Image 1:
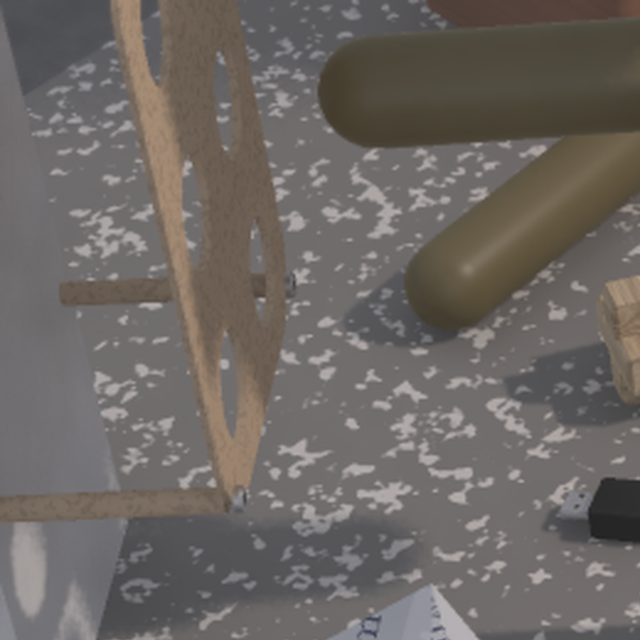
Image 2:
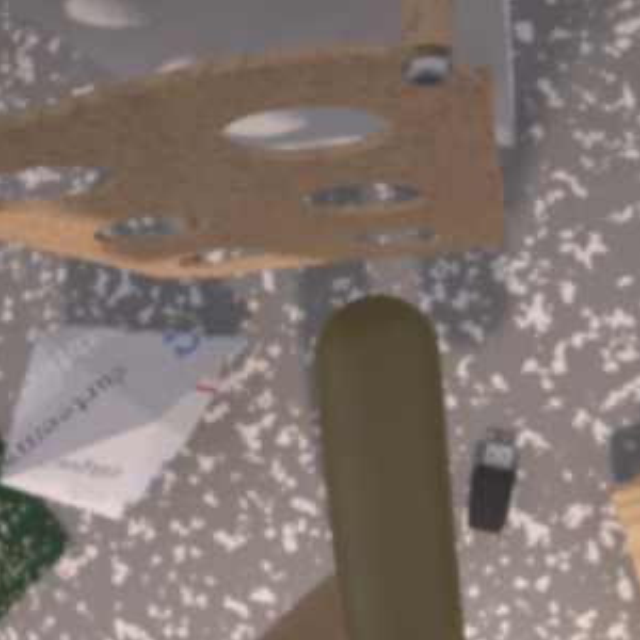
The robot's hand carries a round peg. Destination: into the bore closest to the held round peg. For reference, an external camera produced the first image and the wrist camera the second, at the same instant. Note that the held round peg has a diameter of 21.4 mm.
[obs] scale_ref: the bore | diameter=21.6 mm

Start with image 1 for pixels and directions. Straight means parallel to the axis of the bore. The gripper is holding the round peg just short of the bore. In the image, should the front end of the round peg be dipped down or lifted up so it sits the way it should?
up

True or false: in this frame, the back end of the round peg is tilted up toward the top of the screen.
True

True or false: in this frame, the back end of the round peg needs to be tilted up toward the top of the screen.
False

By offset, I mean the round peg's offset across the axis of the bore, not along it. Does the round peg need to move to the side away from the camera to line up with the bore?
No

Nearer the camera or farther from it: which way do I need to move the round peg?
Nearer the camera.

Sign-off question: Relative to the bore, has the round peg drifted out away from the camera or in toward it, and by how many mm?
Out away from the camera, 1.0 mm

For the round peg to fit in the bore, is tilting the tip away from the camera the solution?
Yes

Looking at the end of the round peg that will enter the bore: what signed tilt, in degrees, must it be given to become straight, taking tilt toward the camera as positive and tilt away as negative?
-2°
